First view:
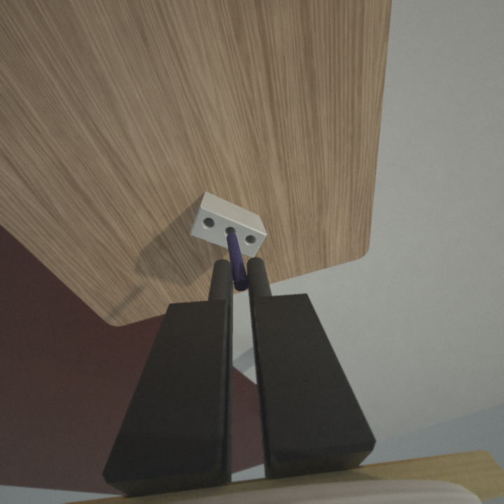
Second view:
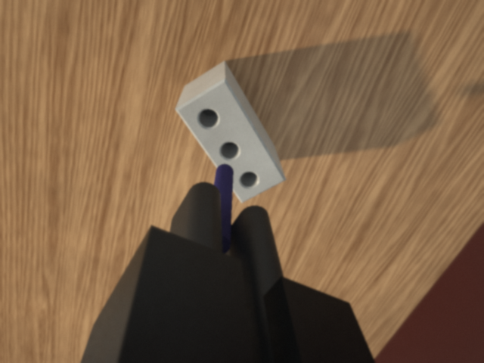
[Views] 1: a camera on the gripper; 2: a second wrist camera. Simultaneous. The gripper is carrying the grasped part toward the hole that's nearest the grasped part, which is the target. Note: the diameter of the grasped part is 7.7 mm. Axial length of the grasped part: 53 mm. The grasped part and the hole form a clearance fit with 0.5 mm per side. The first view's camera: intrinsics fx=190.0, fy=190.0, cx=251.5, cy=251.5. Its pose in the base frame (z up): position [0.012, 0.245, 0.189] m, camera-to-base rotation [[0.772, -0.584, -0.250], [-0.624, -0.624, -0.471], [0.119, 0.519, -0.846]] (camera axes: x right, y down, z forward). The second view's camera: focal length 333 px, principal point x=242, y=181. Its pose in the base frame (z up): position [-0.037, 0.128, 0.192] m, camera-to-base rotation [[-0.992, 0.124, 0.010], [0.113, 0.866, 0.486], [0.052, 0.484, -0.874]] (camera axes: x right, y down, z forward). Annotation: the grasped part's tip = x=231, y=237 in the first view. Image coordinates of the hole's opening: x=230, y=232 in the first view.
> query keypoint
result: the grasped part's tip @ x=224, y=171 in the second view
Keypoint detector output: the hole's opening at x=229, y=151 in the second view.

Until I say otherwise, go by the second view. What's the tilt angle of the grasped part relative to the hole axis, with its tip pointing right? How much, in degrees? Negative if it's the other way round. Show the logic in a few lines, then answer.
Tip at x=224, y=171
30 mm back along its center line: x=221, y=206
If it were straight, that would be at x=225, y=210
The difference has a component of 3.9 px left
At about 2.81 px/mm, that's 3.9 / 2.81 = 1.4 mm
Its rear end leans asin(1.4 / 30) = 3° that way, so its tip points right
So: 3
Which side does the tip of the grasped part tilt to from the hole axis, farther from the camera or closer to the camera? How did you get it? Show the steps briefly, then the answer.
If it were straight, the grasped part would be seen about 27° from end-on
It's seen about 24° from end-on
Its rear end leans 27 - 24 = 3° closer to the camera, so its tip points farther from the camera
So: Farther
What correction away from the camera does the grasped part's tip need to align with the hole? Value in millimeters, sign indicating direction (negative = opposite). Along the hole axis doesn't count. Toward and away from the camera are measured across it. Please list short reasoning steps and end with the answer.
The second view: tip at x=224, y=171, hole at x=229, y=151
The first view: tip at x=231, y=237, hole at x=230, y=232
Let g be the gap along the axis, d the offset away from the second view's camera, and s the offset to the right in the second view
s ≈ -2.7 mm
In the second view it looks 9.0 mm out along the axis: 0.4 g + 0.92 d + 0.02 s = 9.0
In the first view it looks 4.1 mm out along the axis: 0.43 g - 0.75 d + 0.5 s = 4.1
Solving: g = 17.0 mm, d = 2.5 mm
So: -2.5
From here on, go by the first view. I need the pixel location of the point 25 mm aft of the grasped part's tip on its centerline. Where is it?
x=235, y=256
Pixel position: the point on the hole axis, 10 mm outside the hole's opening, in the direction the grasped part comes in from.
x=230, y=237
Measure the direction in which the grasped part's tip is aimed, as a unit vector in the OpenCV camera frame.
[-0.19, -0.53, 0.83]
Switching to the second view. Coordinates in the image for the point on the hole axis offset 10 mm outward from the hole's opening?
x=230, y=160
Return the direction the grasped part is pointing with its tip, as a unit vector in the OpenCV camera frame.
[-0.01, -0.44, 0.90]
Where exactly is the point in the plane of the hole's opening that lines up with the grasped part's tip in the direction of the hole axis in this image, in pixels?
x=224, y=155
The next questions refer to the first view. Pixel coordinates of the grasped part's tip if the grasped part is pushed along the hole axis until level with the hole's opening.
x=231, y=228
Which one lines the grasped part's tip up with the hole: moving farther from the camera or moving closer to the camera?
Farther
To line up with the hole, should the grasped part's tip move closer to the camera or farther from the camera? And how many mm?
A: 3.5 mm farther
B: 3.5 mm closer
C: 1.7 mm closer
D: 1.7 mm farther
A
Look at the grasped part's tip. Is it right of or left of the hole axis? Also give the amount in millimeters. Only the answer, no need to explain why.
0.9 mm right
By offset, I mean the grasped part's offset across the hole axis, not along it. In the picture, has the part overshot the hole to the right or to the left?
It has overshot to the right.
